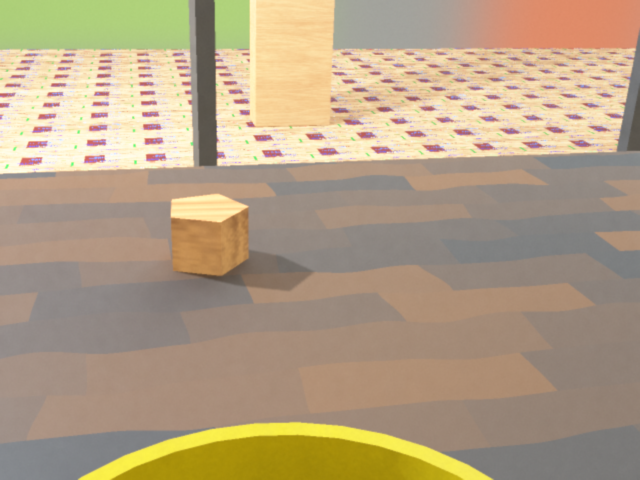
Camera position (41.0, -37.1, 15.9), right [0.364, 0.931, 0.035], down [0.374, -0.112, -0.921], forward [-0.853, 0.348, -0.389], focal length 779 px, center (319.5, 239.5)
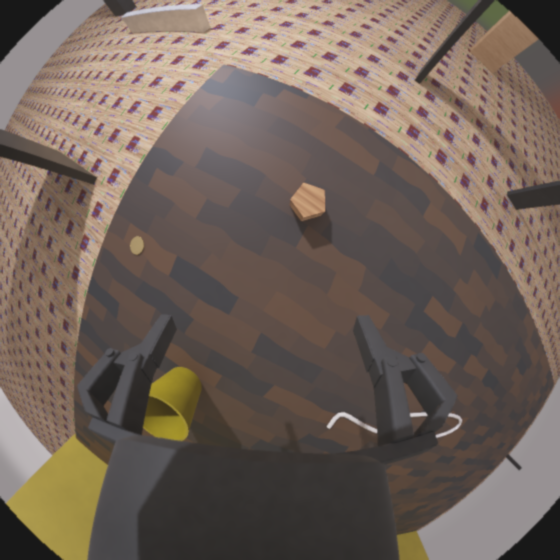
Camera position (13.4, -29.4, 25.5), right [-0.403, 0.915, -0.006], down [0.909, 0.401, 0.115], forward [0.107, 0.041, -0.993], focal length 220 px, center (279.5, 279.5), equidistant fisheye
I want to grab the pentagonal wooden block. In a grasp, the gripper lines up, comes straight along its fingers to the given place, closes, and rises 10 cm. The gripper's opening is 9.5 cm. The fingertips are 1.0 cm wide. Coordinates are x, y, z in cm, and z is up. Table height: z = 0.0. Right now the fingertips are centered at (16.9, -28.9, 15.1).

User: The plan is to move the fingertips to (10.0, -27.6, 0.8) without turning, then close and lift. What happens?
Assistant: The fingers miss it, and close on air.
